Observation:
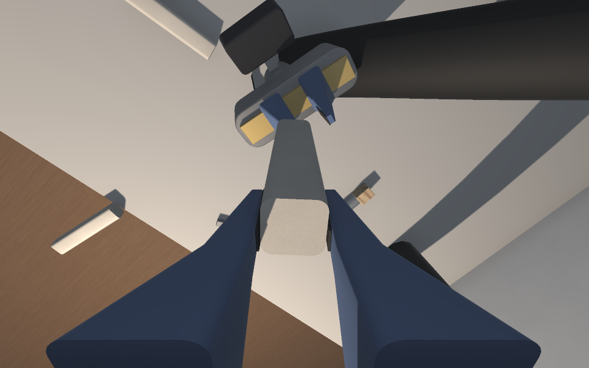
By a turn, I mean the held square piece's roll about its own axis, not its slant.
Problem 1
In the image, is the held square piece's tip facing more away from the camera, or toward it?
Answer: away
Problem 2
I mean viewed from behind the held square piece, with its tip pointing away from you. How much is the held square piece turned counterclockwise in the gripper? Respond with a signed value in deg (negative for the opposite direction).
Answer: -2.5
